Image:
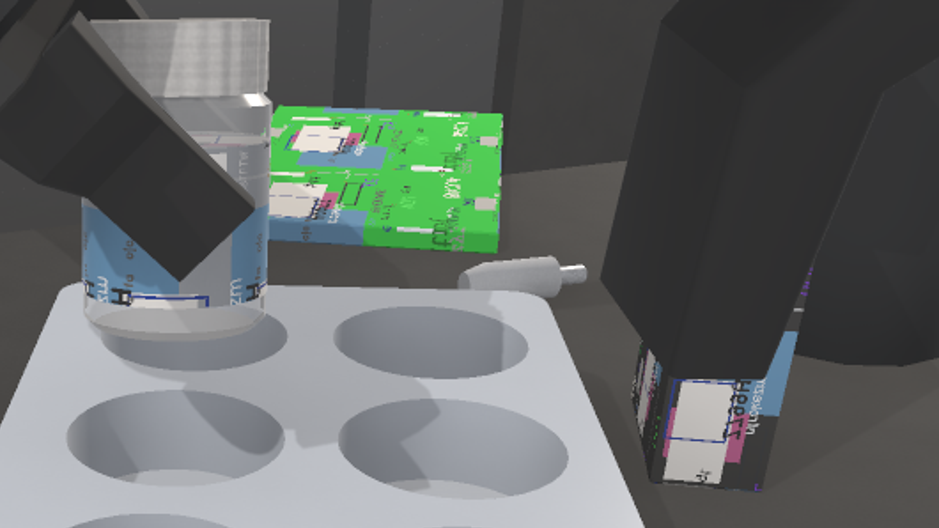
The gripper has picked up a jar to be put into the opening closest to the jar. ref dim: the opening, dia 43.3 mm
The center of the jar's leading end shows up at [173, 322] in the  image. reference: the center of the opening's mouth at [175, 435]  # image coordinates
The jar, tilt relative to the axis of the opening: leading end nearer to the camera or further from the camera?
nearer

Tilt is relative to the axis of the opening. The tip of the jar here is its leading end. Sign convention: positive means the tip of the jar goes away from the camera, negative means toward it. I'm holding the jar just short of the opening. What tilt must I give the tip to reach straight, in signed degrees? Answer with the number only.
9

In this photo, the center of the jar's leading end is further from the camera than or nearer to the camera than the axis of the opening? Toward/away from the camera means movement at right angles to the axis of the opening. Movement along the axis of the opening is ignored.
nearer

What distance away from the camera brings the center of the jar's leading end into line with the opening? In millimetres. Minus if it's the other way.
+2

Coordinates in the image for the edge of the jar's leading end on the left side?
[94, 322]

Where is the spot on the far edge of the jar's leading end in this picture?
[173, 306]

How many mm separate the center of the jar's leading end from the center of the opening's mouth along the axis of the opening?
24 mm
